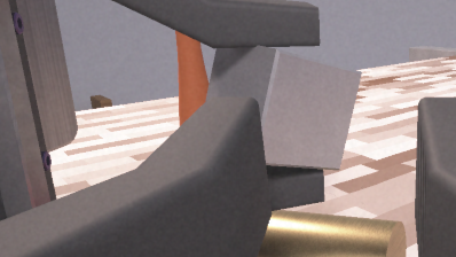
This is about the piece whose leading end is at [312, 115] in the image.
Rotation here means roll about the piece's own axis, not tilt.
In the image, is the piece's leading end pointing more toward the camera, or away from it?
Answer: Toward
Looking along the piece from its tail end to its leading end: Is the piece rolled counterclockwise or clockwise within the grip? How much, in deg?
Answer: 17.8° counterclockwise
